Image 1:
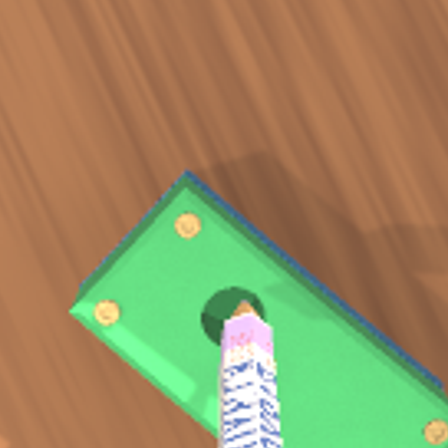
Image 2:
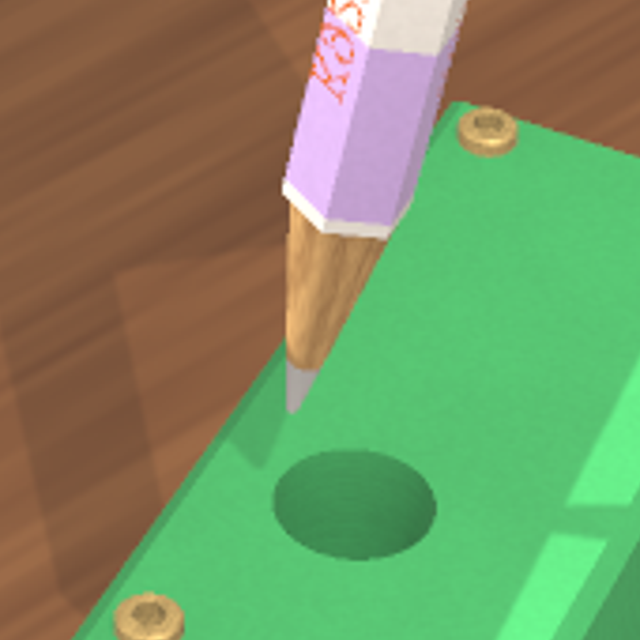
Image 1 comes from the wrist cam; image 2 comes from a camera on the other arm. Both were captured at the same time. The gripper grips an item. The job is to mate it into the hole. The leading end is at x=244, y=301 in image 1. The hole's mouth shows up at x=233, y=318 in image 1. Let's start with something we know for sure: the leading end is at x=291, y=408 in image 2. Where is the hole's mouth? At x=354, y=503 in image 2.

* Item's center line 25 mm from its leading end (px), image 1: x=246, y=345
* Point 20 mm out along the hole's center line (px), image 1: x=237, y=335
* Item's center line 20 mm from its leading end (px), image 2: x=346, y=200
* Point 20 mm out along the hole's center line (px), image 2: x=366, y=304
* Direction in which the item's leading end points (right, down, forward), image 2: [-0.27, 0.65, 0.71]
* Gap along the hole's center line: 9.5 mm
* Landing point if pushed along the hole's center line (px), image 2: x=288, y=500
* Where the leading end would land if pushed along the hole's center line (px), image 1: x=242, y=294
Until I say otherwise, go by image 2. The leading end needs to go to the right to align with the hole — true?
Yes
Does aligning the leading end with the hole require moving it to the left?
No
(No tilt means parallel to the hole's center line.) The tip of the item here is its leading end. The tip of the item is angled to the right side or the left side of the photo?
It is angled to the left side.
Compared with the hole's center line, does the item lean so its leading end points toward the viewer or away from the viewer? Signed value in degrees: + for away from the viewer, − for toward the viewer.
-1
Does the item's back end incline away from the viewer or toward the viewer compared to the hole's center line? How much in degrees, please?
1° away
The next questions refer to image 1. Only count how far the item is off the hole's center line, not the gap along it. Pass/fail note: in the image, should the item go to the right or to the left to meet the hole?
To the left
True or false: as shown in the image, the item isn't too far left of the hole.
True
